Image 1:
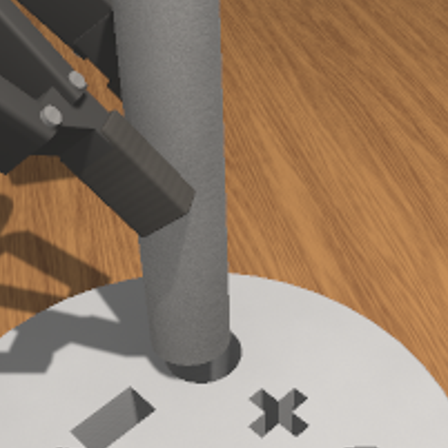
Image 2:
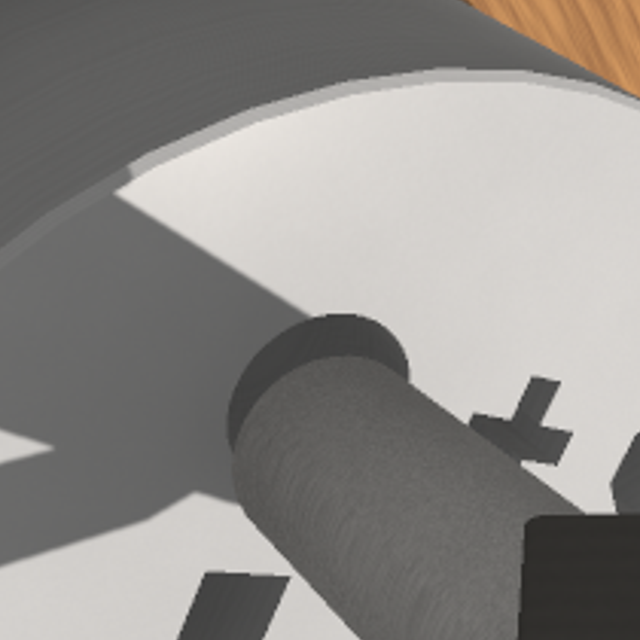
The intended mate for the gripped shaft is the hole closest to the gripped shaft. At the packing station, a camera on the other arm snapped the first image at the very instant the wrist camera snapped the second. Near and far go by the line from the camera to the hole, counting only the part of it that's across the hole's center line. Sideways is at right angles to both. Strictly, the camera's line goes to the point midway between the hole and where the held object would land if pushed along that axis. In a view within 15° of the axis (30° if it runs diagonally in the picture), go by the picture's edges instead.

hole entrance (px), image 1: x=202, y=352
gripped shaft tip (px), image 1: x=190, y=338
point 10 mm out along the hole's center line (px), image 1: x=200, y=332
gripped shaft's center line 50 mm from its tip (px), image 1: x=180, y=203
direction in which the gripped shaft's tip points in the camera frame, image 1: [0.02, 0.73, 0.68]
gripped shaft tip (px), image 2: x=331, y=453
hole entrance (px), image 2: x=322, y=405
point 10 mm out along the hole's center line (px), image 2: x=360, y=444
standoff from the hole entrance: 8.0 mm
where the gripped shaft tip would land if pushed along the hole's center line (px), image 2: x=301, y=421
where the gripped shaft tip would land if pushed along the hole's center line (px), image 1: x=192, y=354
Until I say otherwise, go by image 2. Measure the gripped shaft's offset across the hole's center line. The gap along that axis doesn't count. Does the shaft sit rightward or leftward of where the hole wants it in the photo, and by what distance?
Leftward, 3.3 mm
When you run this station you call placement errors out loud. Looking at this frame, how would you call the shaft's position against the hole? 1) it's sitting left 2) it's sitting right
1
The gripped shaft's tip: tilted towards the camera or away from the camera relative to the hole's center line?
away
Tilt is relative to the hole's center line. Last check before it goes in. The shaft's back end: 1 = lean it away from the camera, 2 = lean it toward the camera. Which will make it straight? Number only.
1
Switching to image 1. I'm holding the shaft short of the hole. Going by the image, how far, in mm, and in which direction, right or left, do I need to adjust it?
3.3 mm, right
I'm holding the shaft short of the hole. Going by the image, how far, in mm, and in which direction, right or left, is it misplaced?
3.3 mm, left
